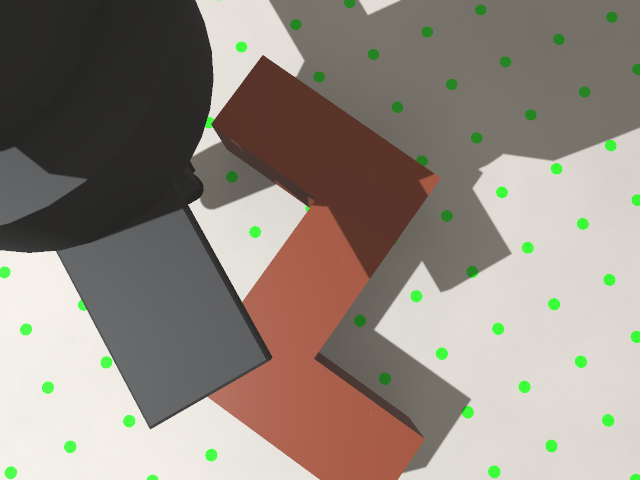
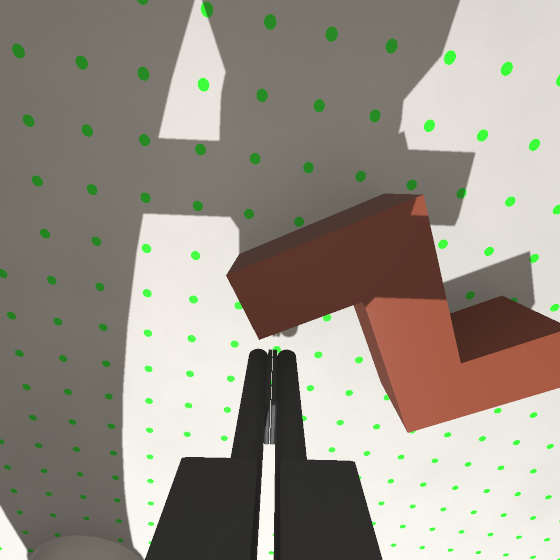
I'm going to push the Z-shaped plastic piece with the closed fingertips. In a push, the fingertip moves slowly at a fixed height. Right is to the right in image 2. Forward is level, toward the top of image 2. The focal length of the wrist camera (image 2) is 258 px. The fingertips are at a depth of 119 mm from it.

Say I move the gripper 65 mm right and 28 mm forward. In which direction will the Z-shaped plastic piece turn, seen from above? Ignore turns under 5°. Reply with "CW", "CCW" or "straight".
straight

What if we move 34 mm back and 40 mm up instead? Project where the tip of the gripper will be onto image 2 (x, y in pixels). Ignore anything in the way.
(270, 516)

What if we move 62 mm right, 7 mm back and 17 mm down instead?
(389, 356)

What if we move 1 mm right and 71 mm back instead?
(274, 473)

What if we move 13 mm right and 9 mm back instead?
(299, 382)

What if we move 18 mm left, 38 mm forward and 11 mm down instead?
(231, 280)
